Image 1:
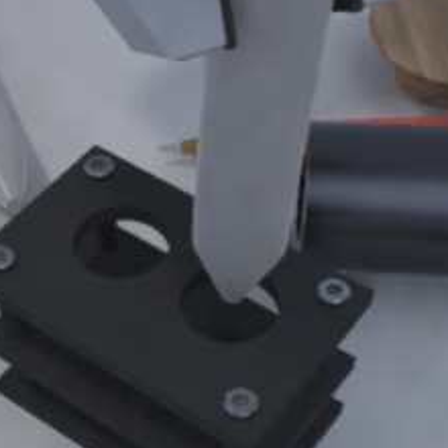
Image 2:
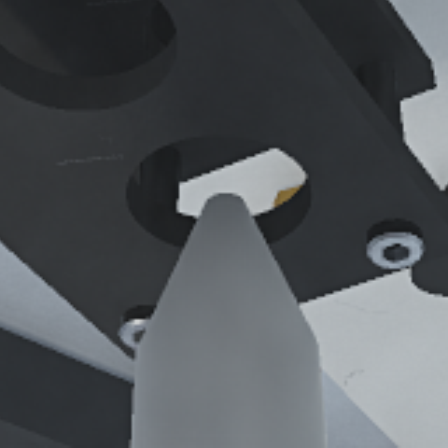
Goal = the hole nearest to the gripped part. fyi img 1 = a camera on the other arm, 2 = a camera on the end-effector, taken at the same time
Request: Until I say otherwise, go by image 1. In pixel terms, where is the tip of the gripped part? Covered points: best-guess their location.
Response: (232, 294)
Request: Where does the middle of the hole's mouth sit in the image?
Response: (230, 302)
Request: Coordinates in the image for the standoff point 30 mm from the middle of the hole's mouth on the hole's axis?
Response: (238, 173)
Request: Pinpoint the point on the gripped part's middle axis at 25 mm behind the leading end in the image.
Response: (245, 188)
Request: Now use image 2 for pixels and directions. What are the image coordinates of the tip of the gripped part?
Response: (224, 205)
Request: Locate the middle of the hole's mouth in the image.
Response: (218, 197)
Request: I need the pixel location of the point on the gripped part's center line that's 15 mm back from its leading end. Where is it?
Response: (227, 367)
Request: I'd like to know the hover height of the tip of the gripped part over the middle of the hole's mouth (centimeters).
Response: 0.12
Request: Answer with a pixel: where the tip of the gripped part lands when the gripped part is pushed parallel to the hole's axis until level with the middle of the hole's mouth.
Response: (225, 194)
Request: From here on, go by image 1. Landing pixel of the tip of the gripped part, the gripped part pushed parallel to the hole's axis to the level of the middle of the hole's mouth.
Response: (232, 299)
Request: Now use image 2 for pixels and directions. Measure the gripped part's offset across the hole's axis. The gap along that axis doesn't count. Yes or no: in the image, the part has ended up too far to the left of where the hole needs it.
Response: No
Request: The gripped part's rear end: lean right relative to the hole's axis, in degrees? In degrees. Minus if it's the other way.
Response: 2
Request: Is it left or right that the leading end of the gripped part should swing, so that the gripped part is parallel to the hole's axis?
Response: right
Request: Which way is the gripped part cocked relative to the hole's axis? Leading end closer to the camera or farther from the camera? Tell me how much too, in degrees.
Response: 1° closer
